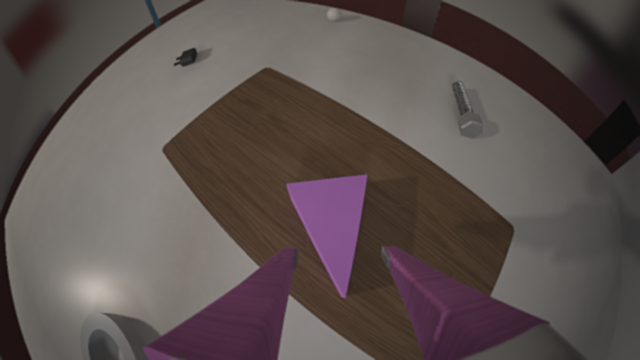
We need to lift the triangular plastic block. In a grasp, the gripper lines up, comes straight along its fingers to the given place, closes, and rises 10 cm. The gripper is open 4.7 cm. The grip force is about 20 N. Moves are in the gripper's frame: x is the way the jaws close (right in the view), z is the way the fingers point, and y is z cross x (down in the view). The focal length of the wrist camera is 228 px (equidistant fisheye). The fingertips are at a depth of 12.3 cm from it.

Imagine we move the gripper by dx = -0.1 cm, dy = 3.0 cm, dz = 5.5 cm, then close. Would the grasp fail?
No.
